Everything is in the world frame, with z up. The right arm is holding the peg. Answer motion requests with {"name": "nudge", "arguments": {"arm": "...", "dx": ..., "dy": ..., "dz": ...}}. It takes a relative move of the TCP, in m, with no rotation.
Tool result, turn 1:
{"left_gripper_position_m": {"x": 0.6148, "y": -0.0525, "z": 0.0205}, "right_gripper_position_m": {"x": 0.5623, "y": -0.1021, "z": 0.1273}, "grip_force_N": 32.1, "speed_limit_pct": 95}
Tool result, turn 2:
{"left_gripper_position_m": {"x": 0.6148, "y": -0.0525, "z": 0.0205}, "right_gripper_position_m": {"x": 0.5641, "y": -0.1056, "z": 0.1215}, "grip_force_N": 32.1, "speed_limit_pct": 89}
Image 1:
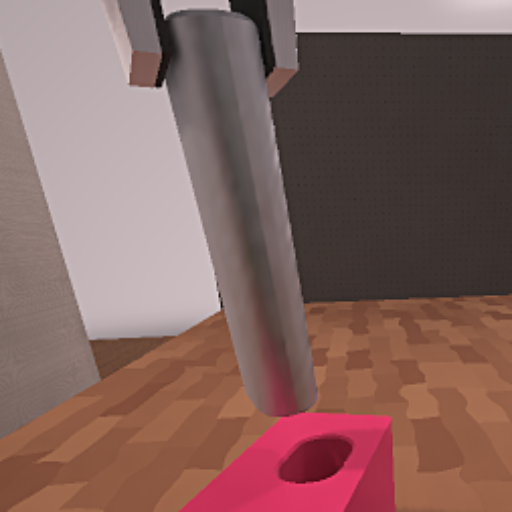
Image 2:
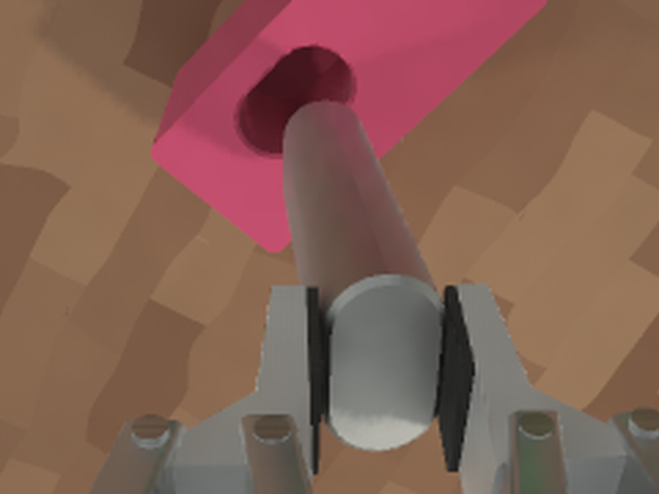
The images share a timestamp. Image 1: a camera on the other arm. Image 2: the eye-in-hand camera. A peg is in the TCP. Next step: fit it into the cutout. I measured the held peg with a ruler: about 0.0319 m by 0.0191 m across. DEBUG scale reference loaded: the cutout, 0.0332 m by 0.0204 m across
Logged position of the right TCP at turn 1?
{"x": 0.5623, "y": -0.1021, "z": 0.1273}
